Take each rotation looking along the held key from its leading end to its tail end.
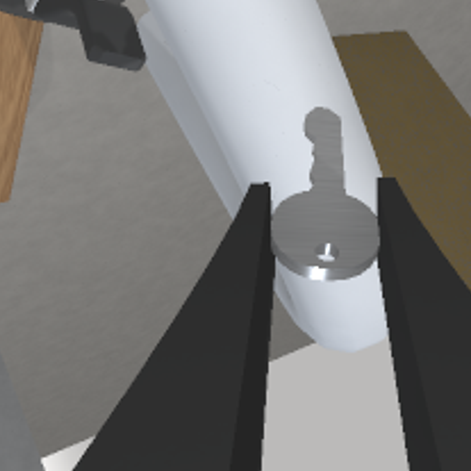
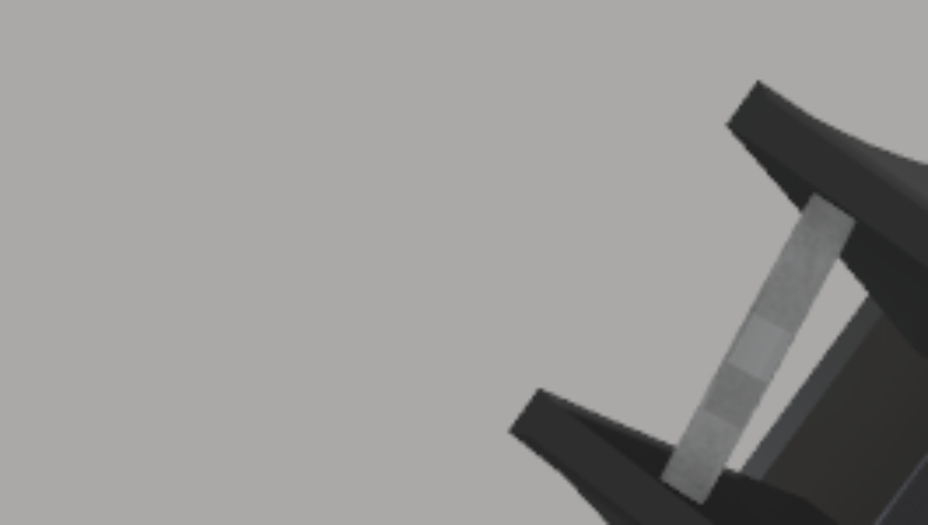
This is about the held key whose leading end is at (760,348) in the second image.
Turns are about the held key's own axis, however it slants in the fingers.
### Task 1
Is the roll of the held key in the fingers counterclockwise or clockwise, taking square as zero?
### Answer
Counterclockwise
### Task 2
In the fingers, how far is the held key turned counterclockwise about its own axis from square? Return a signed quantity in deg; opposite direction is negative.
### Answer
7.7
